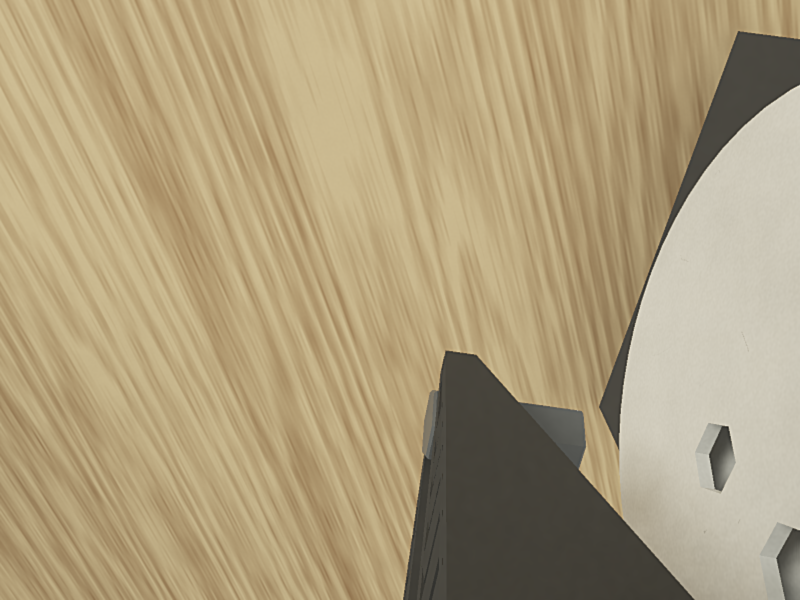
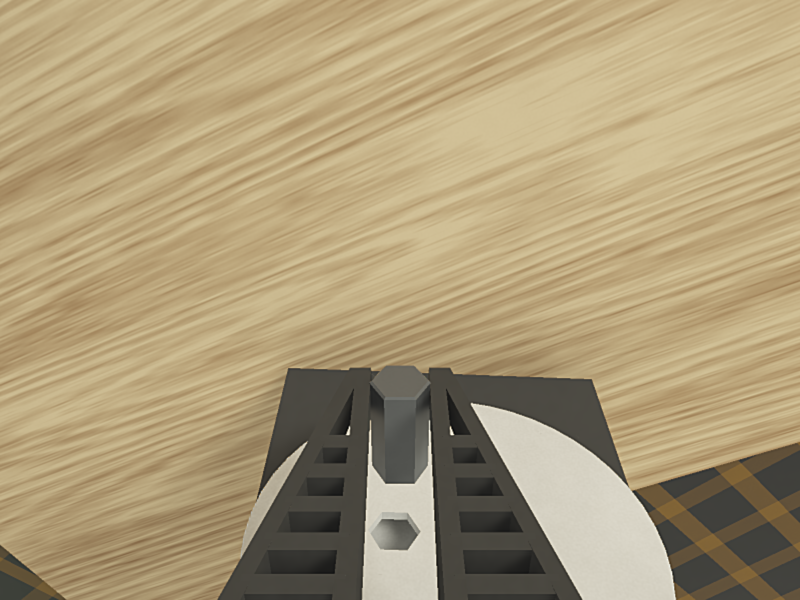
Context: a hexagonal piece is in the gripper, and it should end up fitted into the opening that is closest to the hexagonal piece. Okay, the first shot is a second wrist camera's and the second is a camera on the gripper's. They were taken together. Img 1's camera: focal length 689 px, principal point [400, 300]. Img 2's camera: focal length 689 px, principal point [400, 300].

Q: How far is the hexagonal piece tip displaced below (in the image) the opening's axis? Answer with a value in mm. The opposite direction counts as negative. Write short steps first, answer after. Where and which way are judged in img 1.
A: Tip at [574, 443], opening at [714, 457]
Gap along the axis ≈ 28.4 mm
Pushed straight in, it lands at [724, 468]
Its miss has a component of 9.1 px toward the bottom of the picture
Scale that way ≈ 5.46 px/mm
Offset = 9.1 / 5.46 = 1.7 mm
So: 1.7

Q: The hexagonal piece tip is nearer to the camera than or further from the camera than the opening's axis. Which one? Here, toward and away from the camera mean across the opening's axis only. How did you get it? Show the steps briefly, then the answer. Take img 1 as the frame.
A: Img 1: tip at [574, 443], opening at [714, 457]
Img 2: tip at [400, 466], opening at [394, 530]
Let g be the gap along the axis, d the offset away from img 1's camera, and s the offset downward in img 1
s ≈ 1.7 mm
In img 1 it looks 22.8 mm out along the axis: 0.87 g + 0.5 d = 22.8
In img 2 it looks 0.6 mm across the axis (right is positive): -0.56 d - 0.83 s = 0.6
Solving: g = 28.3 mm, d = -3.6 mm
So: nearer

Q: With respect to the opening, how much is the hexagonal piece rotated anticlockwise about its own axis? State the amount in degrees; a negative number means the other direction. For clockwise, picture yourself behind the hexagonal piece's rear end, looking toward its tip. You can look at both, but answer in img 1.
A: 1

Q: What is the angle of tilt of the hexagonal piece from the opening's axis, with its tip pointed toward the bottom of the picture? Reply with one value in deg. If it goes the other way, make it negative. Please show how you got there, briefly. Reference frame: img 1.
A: Tip at [574, 443]
20 mm back along its center line: [465, 428]
If it were straight, that would be at [466, 424]
The difference has a component of 3.3 px toward the bottom of the picture
At about 5.69 px/mm, that's 3.3 / 5.69 = 0.6 mm
Its rear end leans asin(0.6 / 20) = 2° that way, so its tip points toward the top of the picture
So: -2

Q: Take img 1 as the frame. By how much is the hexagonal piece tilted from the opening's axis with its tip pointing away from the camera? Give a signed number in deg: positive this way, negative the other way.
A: -1

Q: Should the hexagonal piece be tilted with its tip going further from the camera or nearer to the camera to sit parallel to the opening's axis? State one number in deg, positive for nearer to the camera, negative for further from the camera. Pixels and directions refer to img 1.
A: -1

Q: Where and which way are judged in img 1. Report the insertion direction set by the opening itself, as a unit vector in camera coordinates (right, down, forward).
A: [0.98, 0.18, 0.07]

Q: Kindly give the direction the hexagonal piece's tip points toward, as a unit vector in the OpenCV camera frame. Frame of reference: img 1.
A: [0.99, 0.15, 0.06]

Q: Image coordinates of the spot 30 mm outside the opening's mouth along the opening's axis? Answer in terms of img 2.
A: [398, 450]

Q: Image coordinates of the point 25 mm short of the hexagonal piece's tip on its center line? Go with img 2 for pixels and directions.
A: [400, 387]

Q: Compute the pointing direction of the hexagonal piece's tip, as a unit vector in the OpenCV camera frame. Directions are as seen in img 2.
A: [0.00, 0.84, 0.54]

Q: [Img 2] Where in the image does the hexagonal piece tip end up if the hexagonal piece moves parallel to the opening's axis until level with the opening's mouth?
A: [396, 542]

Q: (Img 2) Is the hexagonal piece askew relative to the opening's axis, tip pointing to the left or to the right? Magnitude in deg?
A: right, 2°

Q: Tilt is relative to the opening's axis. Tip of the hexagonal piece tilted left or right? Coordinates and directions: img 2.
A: Right
